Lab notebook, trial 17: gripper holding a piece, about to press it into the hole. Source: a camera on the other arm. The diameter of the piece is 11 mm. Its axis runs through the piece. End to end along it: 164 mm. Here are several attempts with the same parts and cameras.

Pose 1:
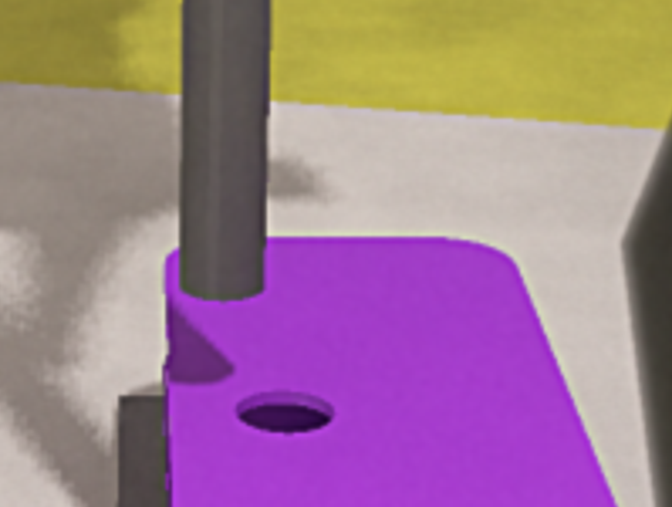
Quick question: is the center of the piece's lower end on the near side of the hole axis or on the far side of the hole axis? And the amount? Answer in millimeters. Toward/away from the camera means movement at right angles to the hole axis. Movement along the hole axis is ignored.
far side, 4.9 mm

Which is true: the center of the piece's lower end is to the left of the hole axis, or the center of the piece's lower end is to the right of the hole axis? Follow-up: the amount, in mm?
left, 8.5 mm

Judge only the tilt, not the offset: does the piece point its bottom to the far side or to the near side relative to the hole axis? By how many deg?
near side, 2 deg
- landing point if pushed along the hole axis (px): (219, 393)

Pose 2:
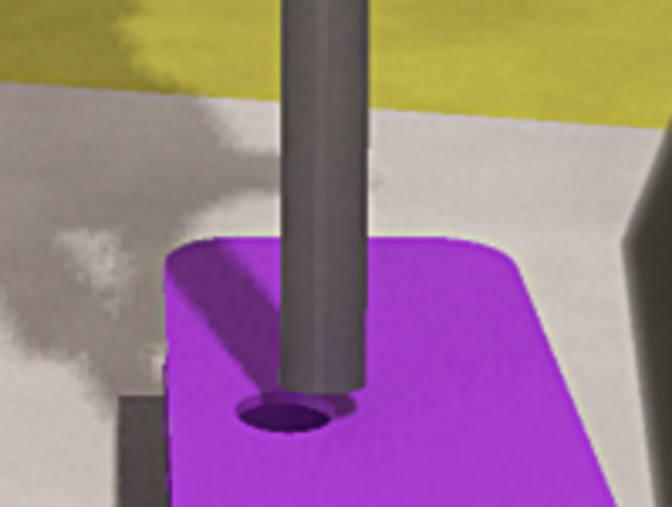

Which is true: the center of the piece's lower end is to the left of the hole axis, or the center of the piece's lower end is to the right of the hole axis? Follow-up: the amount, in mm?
right, 4.6 mm

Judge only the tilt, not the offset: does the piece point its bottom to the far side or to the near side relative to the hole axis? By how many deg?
near side, 13 deg
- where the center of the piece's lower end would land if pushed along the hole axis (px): (321, 411)
